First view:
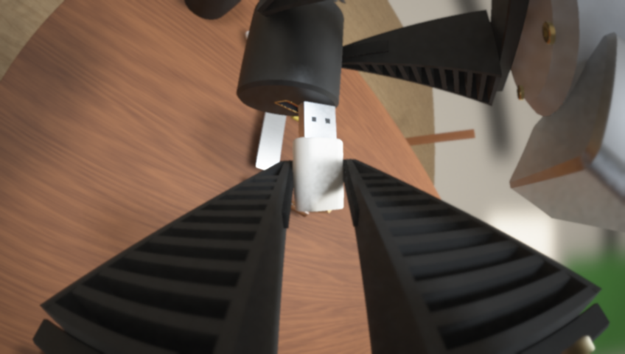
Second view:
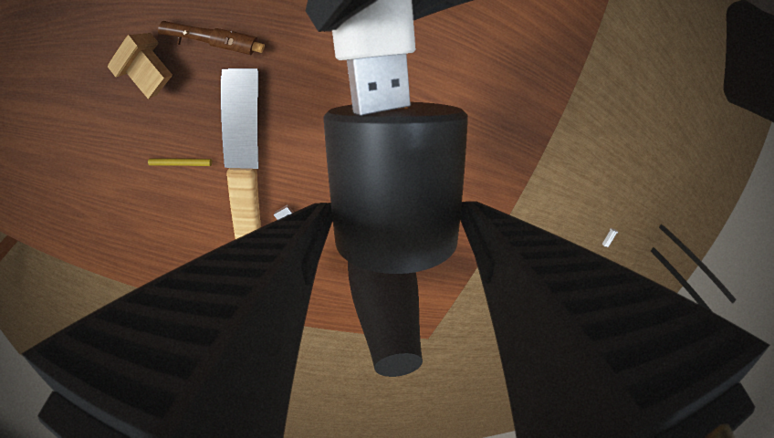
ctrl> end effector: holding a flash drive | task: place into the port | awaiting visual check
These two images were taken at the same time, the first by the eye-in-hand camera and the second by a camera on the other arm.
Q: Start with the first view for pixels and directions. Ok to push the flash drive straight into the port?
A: Not yet. Swing the flash drive's rear end 7° left, pivoting on its tip. Twist it 27° clockwise, as seen from its rear end. Move the flash drive 9 mm left and 7 mm farther from the camera. Then slide it straight in.

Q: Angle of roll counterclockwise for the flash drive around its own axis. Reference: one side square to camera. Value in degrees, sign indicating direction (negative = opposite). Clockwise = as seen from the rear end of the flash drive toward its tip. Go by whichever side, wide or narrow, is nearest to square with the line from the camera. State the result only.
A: -32

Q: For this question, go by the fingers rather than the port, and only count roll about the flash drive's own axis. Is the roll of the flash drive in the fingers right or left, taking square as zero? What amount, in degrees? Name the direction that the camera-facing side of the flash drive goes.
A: 31° right
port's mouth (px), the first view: (292, 106)
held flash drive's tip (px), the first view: (316, 105)
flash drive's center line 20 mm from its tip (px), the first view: (318, 164)
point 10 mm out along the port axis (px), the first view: (289, 133)
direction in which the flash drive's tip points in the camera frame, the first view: [-0.02, -1.00, 0.01]
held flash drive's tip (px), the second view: (382, 109)
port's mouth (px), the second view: (380, 107)
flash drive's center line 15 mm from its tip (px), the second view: (375, 41)
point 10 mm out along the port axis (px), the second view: (379, 69)
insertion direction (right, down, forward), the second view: [0.02, 0.89, 0.46]
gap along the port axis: 1 mm
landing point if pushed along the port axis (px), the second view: (382, 112)
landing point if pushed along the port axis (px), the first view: (317, 103)

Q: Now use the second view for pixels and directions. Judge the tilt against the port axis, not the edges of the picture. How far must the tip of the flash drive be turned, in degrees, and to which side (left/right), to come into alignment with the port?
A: 4 degrees, left

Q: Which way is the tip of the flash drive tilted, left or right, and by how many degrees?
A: Right, 4 degrees
